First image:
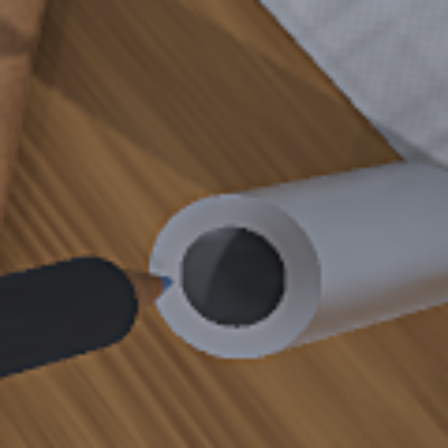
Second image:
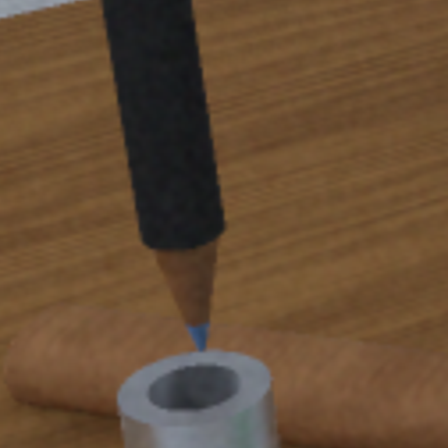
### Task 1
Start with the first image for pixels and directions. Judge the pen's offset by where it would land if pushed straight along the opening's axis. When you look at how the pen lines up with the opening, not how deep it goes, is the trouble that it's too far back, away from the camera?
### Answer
Yes
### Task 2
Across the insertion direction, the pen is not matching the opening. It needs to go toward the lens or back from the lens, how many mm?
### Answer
Toward the lens, 5 mm.
